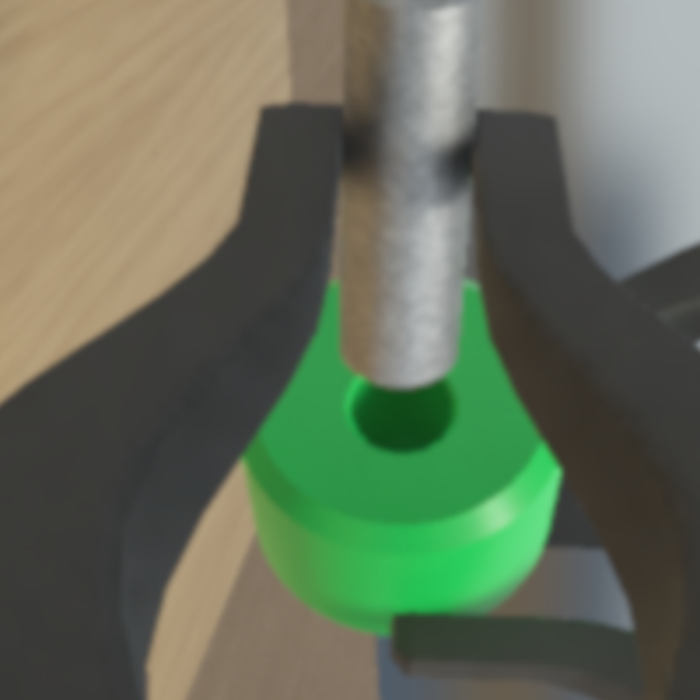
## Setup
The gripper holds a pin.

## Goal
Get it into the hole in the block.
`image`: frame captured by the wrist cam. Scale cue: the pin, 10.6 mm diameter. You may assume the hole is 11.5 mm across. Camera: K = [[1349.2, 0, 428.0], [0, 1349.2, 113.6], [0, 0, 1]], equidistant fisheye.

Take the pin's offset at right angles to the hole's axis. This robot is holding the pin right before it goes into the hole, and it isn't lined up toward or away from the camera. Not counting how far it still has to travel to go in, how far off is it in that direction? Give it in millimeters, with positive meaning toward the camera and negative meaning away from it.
+11.3 mm
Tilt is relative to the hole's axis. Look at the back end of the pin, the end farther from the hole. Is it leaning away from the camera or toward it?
Away
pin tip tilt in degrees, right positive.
-1.8
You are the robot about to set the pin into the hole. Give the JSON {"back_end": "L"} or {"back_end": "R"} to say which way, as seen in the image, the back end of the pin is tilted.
{"back_end": "R"}
